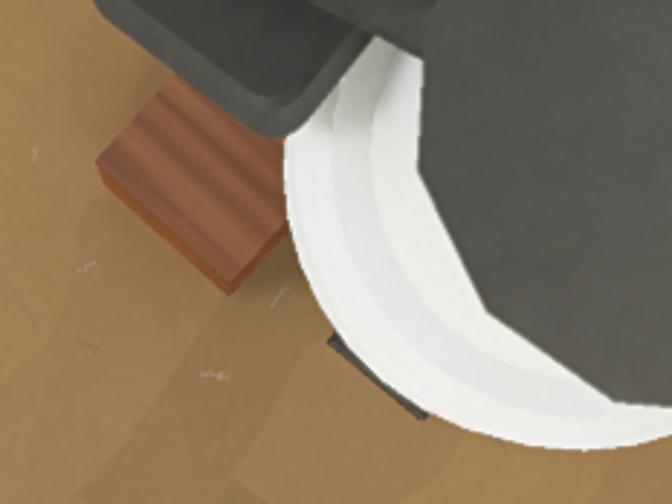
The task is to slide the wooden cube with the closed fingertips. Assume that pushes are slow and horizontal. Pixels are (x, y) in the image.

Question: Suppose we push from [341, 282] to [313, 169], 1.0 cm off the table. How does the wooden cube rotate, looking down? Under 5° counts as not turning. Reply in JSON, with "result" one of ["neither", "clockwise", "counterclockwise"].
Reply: {"result": "counterclockwise"}
